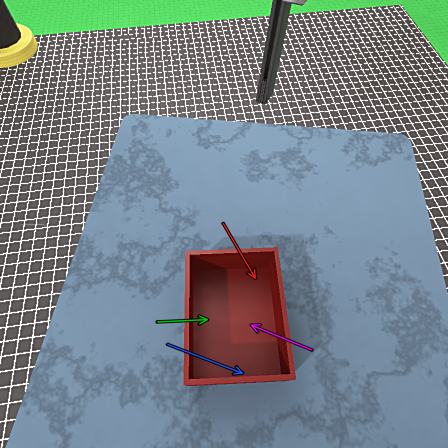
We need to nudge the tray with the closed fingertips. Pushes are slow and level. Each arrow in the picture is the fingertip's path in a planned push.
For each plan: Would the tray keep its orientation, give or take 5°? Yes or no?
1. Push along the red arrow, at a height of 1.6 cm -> No
